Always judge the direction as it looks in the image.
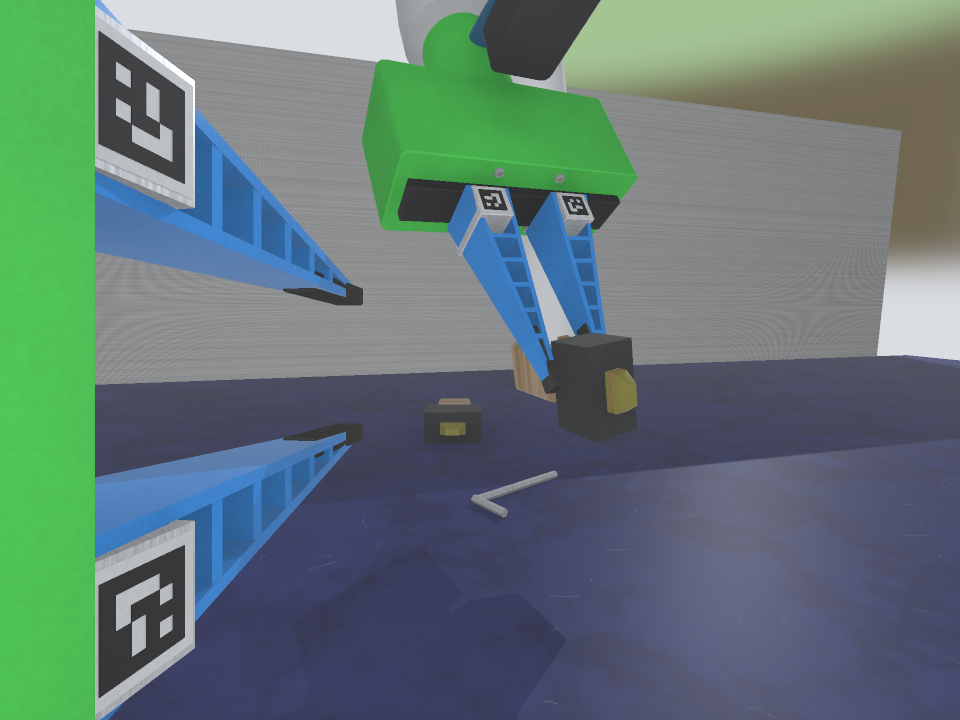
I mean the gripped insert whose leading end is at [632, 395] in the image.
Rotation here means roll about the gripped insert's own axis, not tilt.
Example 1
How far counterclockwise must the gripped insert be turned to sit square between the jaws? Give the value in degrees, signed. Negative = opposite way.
-7.1
